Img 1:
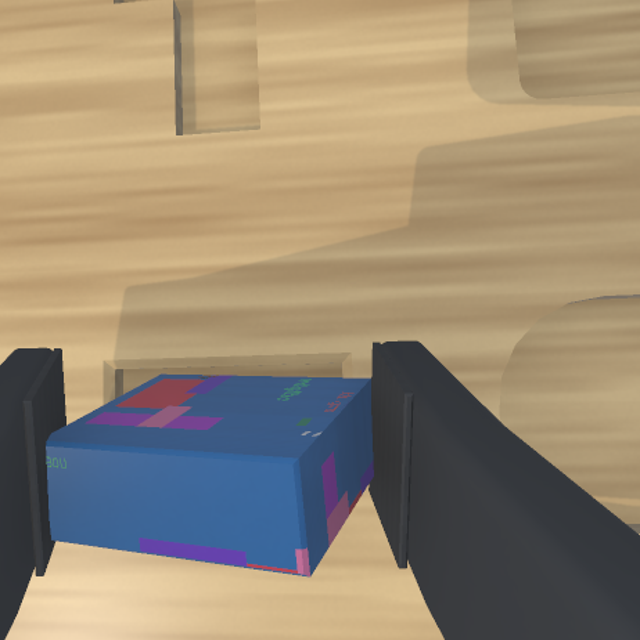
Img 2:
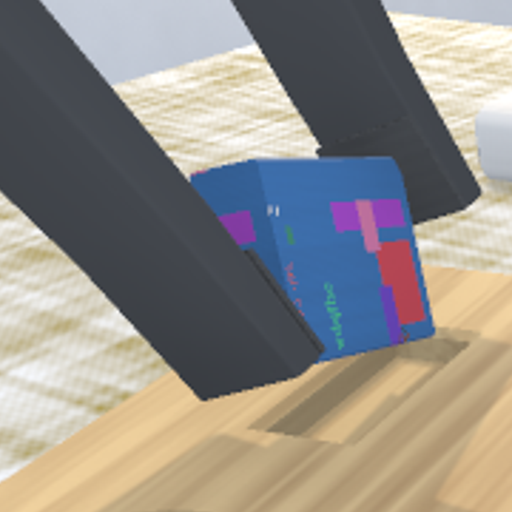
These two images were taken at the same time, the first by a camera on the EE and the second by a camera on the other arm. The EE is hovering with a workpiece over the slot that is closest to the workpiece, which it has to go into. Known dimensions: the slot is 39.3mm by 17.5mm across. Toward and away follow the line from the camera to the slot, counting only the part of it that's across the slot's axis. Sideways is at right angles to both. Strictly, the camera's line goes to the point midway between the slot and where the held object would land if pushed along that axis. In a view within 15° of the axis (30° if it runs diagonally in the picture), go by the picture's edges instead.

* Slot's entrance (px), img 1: (226, 419)
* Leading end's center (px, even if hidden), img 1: (264, 416)
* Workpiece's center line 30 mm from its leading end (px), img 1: (171, 496)
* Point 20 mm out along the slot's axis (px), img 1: (206, 428)
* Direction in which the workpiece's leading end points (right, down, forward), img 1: [0.43, -0.11, 0.90]
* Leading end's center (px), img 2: (343, 355)
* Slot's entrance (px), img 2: (372, 377)
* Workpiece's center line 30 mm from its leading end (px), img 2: (302, 177)
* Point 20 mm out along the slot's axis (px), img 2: (350, 273)
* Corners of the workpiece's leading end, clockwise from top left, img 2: (242, 375), (376, 345), (432, 336), (304, 366)
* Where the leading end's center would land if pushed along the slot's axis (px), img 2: (352, 396)
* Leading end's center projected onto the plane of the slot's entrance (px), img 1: (268, 413)
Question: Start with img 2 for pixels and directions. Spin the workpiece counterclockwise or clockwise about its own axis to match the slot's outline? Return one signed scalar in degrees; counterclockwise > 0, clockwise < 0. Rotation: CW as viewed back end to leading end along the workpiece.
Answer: 0
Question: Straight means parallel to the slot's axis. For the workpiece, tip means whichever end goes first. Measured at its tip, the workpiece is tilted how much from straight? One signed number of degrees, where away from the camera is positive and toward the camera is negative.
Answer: -23°
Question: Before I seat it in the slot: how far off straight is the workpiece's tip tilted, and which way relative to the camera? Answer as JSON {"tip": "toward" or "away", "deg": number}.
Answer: {"tip": "toward", "deg": 23}
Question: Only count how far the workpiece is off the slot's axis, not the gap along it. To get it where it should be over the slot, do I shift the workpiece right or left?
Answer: right
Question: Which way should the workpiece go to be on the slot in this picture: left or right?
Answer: right
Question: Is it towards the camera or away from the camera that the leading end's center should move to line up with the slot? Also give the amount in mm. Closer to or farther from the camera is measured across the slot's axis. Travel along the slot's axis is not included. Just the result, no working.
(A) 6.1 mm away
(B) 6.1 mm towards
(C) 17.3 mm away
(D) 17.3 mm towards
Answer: A
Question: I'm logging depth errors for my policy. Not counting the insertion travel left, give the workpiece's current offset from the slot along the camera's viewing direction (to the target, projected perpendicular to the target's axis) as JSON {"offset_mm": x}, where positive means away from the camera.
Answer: {"offset_mm": -6.1}
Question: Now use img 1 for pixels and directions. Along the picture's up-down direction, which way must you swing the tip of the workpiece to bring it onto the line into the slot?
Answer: Downward
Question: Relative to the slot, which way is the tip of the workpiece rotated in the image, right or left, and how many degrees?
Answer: Right, 17 degrees
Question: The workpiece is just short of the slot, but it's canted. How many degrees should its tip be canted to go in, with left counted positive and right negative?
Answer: +17°
